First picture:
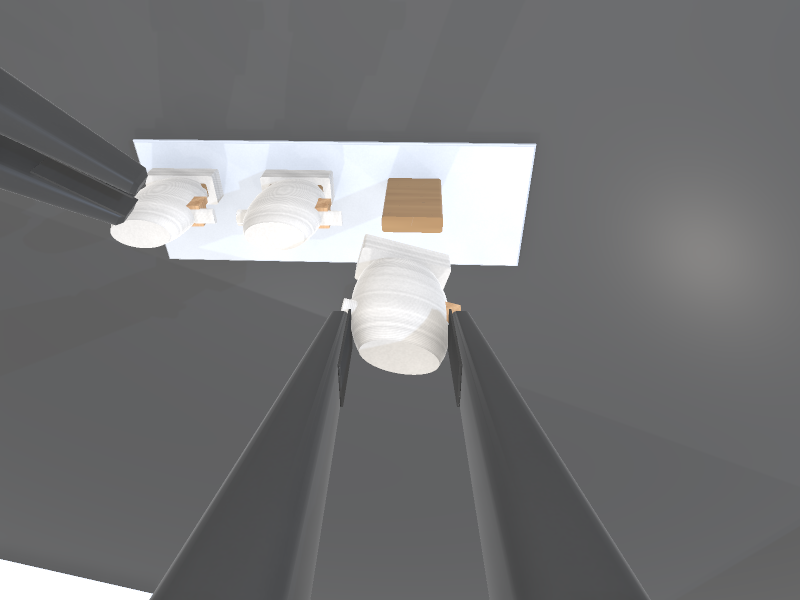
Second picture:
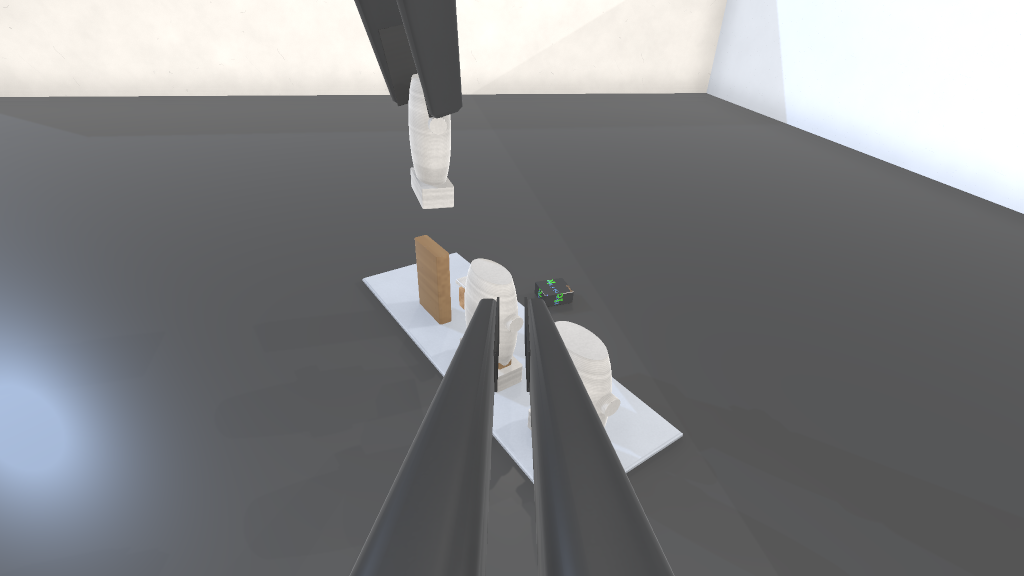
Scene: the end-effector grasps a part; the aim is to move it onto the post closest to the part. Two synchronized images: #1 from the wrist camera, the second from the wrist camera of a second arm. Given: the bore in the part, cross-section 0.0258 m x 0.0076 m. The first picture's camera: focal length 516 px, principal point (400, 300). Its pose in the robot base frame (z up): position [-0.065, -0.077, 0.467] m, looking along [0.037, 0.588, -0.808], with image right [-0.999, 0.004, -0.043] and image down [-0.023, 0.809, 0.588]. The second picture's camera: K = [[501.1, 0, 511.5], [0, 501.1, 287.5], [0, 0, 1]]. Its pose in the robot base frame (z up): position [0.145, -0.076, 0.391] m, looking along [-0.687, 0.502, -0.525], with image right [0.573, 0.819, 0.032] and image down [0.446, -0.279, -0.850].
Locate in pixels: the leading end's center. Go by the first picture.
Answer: (403, 259)

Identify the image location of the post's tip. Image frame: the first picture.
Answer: (412, 224)

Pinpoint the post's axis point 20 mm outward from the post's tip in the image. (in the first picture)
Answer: (410, 249)

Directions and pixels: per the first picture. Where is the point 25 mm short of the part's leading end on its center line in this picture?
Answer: (401, 300)

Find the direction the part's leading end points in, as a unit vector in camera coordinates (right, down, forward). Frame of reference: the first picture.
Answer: [0.02, -0.62, 0.79]

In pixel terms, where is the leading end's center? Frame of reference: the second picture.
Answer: (431, 196)

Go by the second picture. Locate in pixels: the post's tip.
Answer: (431, 245)

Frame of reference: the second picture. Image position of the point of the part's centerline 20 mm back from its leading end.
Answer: (430, 153)

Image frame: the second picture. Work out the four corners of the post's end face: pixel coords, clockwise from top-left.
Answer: (413, 237), (426, 234), (450, 253), (436, 257)

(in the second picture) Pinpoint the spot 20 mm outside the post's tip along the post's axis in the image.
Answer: (429, 208)

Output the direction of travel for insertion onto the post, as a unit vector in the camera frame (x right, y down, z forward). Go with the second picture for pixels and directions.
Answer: [-0.03, 0.85, 0.53]

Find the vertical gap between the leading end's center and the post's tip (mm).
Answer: 27.1

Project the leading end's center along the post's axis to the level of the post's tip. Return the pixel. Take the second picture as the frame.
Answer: (434, 247)

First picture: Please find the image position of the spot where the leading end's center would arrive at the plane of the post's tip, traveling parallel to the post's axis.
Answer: (405, 225)

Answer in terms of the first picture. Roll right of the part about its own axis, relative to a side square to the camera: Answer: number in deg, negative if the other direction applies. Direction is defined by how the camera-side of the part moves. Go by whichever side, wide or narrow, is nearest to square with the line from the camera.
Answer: +14

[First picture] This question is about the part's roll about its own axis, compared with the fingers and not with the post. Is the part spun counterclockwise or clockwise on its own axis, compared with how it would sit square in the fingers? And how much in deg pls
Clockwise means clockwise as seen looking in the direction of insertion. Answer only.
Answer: 16° clockwise

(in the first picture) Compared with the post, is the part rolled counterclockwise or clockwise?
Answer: clockwise

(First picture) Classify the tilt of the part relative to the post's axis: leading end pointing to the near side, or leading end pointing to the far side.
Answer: near side

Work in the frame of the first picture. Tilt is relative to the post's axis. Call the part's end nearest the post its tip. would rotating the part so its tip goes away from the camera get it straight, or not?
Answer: yes

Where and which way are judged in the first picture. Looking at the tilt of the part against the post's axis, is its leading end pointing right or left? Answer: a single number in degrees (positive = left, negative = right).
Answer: +1
